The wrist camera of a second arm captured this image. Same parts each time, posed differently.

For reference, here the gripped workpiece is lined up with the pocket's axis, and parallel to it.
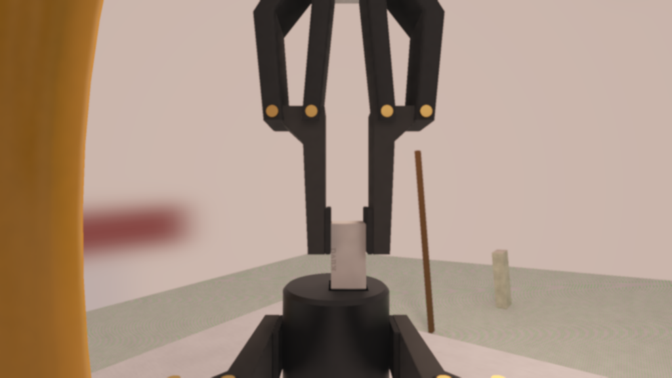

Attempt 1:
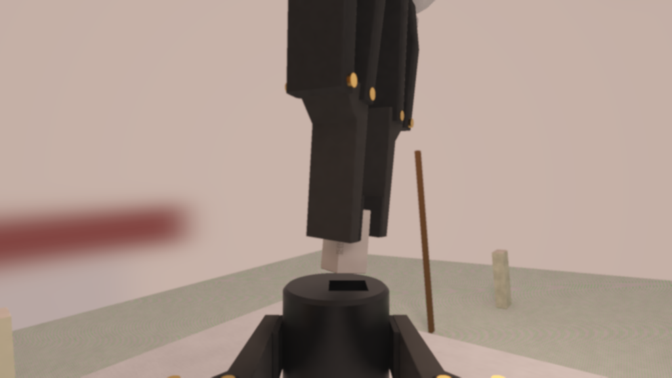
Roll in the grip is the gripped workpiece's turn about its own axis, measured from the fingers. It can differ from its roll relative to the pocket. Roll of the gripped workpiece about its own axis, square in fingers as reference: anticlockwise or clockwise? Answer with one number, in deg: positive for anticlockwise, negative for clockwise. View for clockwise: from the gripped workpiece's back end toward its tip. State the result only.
-30
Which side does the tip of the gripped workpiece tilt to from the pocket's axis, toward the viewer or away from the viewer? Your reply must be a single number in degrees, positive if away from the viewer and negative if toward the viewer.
-6
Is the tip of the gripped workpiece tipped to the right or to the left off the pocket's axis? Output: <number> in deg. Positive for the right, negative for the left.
-4
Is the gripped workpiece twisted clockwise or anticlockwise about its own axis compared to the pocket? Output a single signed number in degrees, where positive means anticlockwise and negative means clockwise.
30
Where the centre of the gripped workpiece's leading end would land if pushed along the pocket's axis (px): [343, 285]

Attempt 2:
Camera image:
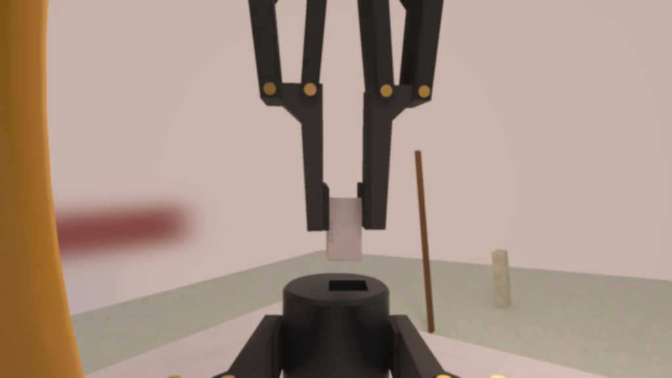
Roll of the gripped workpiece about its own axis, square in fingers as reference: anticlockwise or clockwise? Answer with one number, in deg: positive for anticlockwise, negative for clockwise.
0
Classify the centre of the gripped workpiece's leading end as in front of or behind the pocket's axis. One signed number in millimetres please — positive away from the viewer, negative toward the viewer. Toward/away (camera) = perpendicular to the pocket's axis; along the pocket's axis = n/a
4.5
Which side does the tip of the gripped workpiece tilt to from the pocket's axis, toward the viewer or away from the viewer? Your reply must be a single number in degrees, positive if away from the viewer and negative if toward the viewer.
-6
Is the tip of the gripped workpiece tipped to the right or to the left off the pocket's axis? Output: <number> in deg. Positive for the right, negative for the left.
0
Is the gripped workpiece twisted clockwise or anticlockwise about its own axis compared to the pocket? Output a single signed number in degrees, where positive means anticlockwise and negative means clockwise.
6
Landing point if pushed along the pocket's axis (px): [343, 282]

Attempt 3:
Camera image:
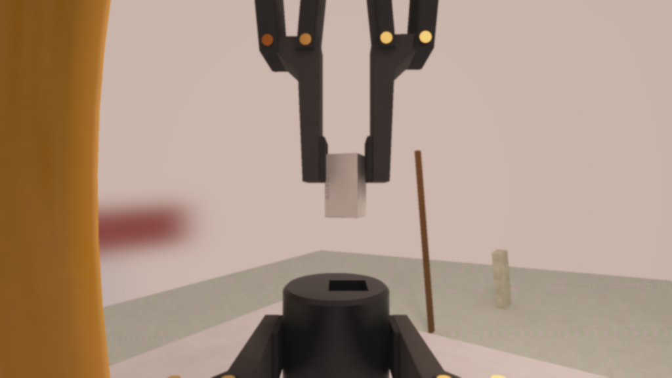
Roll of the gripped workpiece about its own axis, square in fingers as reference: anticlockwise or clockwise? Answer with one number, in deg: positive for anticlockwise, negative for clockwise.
-17
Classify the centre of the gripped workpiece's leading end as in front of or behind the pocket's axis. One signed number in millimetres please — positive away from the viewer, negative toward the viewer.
1.5
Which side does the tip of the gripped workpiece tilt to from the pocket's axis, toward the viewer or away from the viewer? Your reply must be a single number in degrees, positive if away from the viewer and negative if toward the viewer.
0
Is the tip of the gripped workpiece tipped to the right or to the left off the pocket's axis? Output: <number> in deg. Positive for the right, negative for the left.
0
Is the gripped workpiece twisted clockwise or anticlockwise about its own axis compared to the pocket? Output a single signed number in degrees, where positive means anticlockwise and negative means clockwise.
-20
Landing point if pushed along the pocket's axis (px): [346, 284]

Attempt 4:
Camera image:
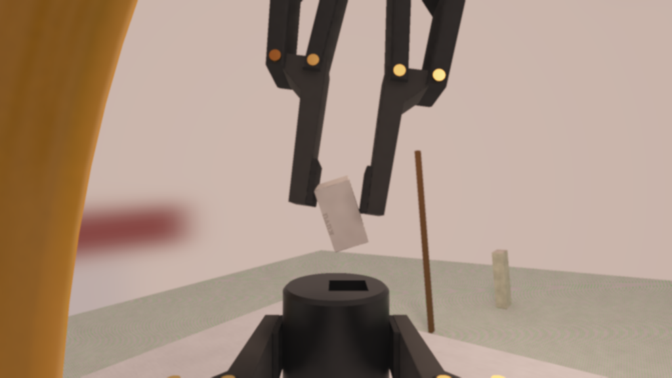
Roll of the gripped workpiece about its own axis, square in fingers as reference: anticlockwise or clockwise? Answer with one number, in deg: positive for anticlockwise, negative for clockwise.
4
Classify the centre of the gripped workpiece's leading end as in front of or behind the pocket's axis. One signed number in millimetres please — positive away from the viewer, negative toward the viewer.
-1.9
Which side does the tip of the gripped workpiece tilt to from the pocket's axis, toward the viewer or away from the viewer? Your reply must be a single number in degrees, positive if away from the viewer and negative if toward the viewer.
11
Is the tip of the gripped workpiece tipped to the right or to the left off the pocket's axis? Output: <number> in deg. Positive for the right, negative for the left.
17
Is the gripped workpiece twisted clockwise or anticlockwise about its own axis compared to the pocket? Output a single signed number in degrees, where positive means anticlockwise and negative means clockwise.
-2
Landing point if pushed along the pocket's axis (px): [351, 286]

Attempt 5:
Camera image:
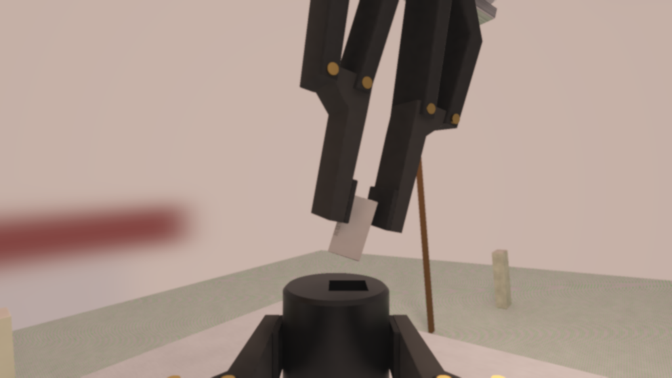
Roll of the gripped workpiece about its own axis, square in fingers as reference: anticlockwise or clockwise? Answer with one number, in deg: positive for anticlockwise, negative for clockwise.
-29
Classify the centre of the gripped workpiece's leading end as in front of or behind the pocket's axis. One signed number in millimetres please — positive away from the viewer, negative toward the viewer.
7.1
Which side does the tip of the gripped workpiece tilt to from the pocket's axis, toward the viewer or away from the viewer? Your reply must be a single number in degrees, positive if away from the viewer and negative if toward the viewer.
0
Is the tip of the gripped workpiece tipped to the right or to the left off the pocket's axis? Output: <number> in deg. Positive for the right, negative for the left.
-17
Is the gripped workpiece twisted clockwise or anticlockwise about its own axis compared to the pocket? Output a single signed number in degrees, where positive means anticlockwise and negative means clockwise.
-2
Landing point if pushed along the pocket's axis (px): [343, 280]

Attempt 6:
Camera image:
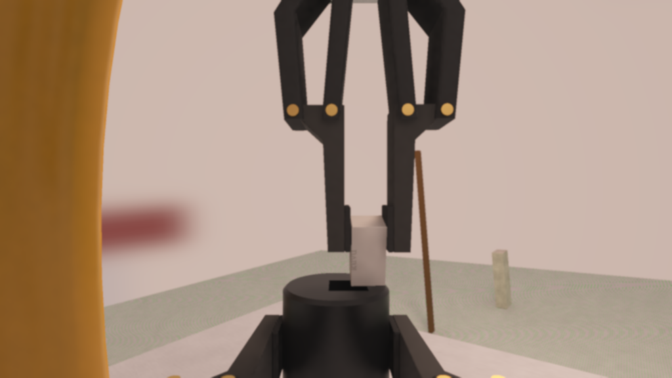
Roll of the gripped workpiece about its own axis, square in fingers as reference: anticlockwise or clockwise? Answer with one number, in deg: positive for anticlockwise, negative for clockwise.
2
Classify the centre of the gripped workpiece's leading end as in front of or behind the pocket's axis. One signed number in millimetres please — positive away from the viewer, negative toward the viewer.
5.3
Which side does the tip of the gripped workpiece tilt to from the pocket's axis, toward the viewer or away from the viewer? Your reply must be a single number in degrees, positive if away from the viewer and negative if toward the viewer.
16
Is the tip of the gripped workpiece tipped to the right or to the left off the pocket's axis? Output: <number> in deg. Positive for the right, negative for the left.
-1
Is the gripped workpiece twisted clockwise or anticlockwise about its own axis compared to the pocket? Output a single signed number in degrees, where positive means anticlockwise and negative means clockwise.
1
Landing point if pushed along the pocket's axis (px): [366, 282]
